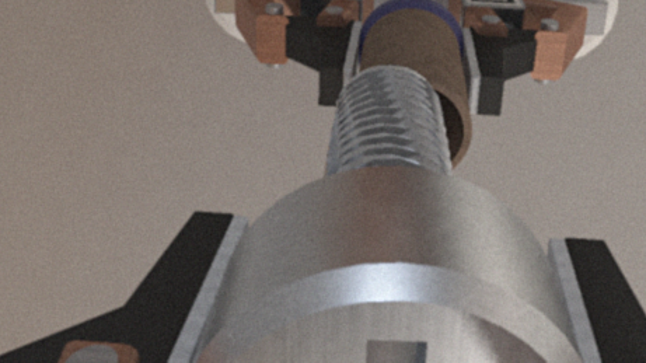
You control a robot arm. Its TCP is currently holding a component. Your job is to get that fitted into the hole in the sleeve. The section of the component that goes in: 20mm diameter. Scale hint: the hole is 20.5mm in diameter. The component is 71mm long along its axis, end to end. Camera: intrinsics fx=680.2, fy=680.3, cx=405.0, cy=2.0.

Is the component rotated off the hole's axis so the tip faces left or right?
left

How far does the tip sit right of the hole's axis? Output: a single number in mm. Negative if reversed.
-4

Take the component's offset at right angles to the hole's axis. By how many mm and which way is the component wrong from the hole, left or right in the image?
4 mm left

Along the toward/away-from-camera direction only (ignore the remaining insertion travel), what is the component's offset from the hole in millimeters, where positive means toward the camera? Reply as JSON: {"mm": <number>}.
{"mm": 5}

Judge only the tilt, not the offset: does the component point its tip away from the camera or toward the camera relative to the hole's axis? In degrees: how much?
away, 3°

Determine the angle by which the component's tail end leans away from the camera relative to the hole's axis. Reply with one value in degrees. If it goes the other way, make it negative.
-3

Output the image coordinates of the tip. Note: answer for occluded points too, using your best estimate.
(388, 111)

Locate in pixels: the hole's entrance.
(410, 132)

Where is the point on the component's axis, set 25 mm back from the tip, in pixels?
(388, 183)

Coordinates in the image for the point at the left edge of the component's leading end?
(339, 110)

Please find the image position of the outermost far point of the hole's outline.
(409, 178)

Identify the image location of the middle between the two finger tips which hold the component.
(396, 255)

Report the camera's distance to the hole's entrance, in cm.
13.3 cm

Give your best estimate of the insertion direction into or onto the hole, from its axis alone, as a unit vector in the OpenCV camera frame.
[0.01, -0.32, 0.95]

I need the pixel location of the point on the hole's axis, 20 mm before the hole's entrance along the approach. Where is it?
(410, 193)

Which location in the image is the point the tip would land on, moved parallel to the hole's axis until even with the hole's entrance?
(388, 106)
